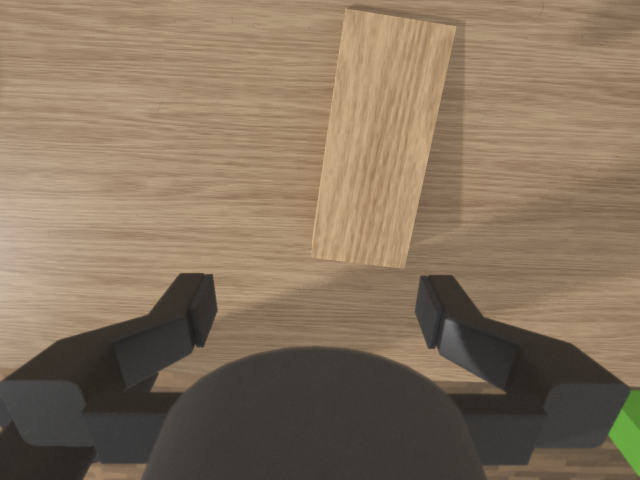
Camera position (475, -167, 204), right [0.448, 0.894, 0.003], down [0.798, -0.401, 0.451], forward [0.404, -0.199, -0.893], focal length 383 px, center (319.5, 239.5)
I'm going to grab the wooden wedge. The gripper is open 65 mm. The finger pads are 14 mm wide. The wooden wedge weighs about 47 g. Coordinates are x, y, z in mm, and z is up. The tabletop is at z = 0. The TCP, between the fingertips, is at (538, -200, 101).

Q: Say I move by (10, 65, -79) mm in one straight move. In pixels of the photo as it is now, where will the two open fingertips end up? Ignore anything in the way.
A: (378, 164) and (512, 165)

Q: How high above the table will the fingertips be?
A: 22 mm

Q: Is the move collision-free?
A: Yes.

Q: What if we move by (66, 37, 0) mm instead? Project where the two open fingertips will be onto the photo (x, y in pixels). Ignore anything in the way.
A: (398, 386) and (572, 387)

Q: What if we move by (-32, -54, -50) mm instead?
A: (97, 216) and (247, 218)
